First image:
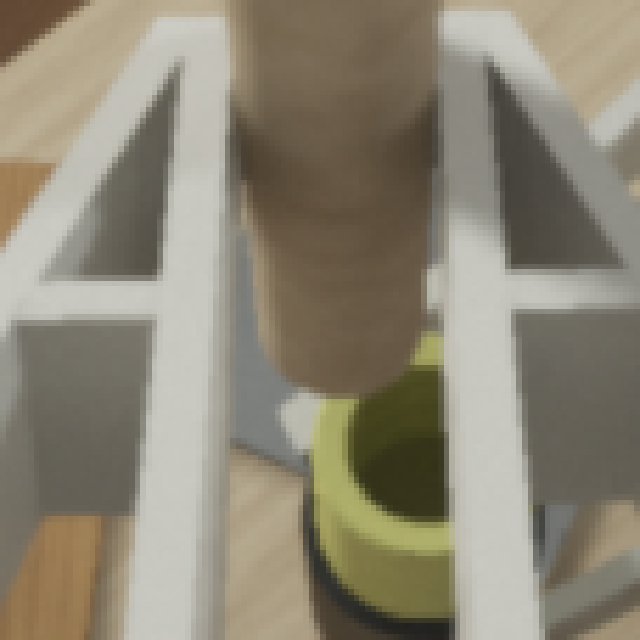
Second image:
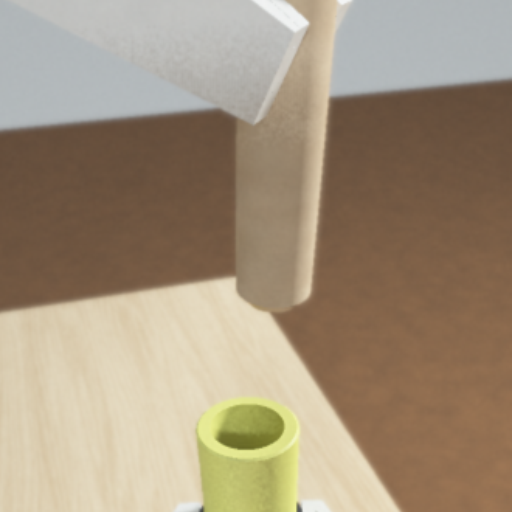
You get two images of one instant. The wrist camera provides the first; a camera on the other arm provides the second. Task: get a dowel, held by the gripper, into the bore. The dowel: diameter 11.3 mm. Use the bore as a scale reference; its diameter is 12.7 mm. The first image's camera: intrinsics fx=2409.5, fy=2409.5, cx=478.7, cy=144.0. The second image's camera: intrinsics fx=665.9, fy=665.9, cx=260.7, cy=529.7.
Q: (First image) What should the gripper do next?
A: Tilt the dowel's back end 3 degrees toward the camera, pivoting on its tip. Shift the dowel 6.2 mm right and 2.0 mm toward the camera. Then push it straight in.
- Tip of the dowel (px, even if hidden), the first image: (342, 330)
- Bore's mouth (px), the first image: (428, 443)
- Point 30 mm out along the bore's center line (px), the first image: (436, 310)
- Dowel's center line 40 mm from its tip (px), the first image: (334, 48)
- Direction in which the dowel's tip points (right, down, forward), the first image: [-0.04, 0.45, 0.89]
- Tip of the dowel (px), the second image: (272, 299)
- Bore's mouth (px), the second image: (247, 426)
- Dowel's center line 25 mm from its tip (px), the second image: (281, 113)
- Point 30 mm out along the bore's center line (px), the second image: (240, 249)
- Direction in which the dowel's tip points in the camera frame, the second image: [-0.03, 0.67, 0.74]
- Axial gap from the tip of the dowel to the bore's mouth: 20.1 mm
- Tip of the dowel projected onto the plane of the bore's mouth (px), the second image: (272, 408)
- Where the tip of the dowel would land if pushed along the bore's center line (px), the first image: (346, 417)

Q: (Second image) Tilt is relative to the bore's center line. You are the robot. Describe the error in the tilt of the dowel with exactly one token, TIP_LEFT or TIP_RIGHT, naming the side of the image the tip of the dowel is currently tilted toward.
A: TIP_LEFT

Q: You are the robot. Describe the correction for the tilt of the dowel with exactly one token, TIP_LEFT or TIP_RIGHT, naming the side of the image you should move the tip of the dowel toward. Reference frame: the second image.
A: TIP_RIGHT
